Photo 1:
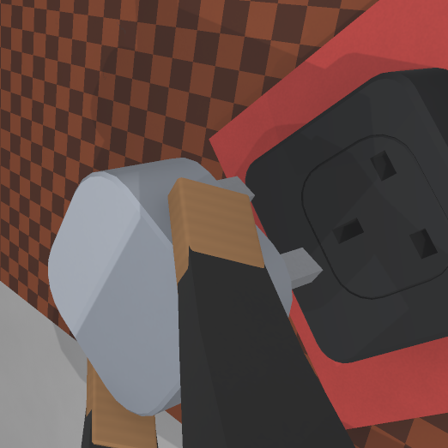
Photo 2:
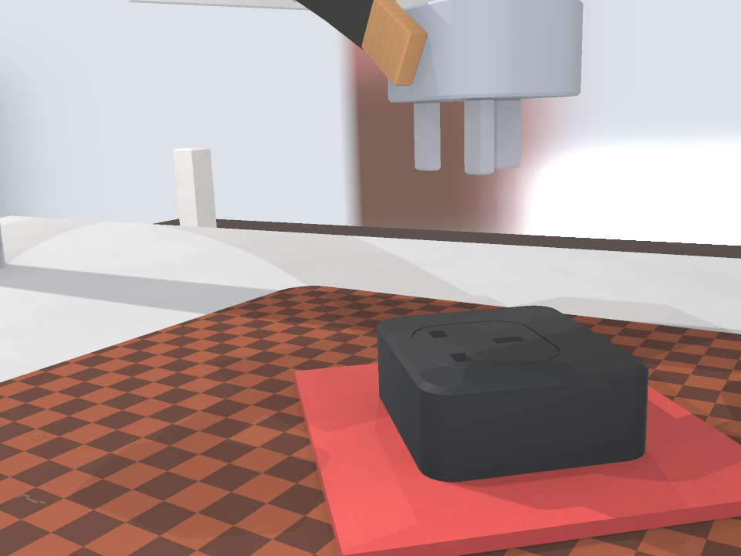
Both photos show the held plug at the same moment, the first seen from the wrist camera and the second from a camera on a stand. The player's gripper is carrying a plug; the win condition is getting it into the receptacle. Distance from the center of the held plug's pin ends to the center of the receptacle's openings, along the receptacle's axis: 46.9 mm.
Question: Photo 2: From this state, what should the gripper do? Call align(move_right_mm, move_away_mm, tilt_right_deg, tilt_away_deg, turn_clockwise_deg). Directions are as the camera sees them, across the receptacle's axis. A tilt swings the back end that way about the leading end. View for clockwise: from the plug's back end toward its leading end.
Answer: align(0.0, 0.0, 0, 0, 20)
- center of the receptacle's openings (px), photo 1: [370, 219]
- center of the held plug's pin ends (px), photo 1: [252, 255]
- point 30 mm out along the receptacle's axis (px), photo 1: [299, 241]
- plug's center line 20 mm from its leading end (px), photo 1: [188, 274]
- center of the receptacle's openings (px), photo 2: [482, 342]
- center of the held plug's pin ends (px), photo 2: [481, 169]
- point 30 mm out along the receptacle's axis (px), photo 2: [482, 233]
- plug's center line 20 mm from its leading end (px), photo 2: [481, 90]
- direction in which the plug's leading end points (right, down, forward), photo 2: [0.03, 0.98, 0.21]
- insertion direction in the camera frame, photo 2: [0.04, 0.98, 0.21]
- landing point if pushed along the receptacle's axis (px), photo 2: [482, 342]
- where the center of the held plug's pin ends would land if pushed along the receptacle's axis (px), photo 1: [370, 219]
